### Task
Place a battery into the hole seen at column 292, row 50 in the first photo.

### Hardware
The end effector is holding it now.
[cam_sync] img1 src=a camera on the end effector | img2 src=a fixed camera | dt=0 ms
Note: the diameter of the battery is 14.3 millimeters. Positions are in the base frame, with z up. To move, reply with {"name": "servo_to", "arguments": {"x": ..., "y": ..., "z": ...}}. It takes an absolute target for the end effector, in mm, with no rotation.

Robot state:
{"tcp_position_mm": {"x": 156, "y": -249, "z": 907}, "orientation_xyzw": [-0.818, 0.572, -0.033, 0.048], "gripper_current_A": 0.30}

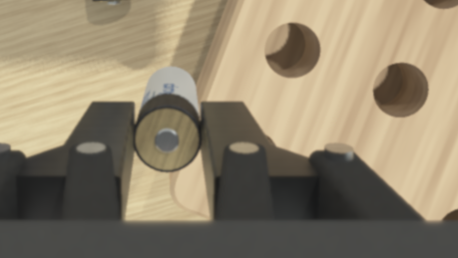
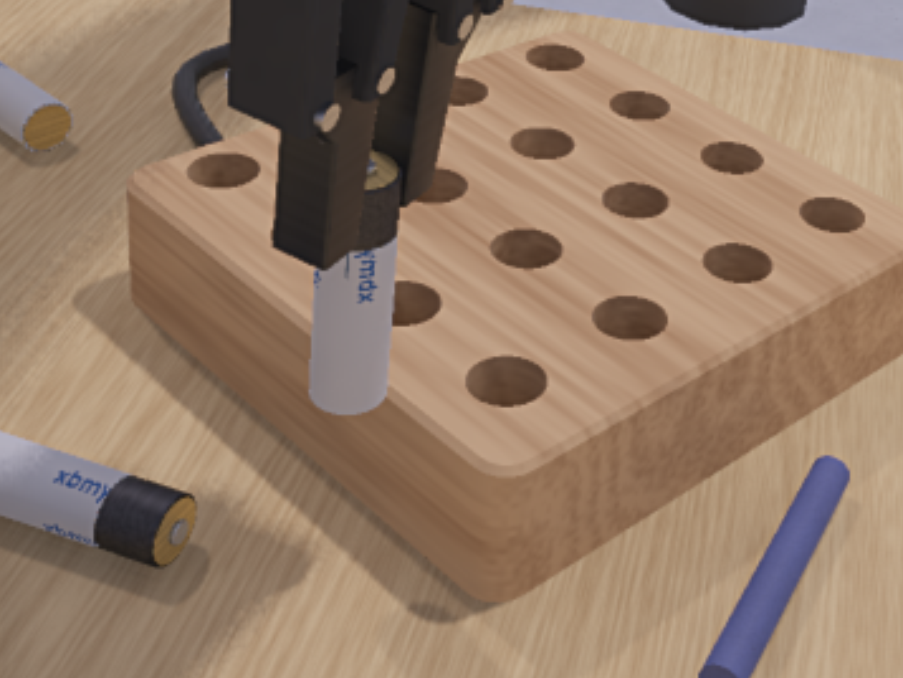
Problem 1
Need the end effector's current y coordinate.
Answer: -249
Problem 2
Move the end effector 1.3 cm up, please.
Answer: {"name": "servo_to", "arguments": {"x": 156, "y": -249, "z": 920}}
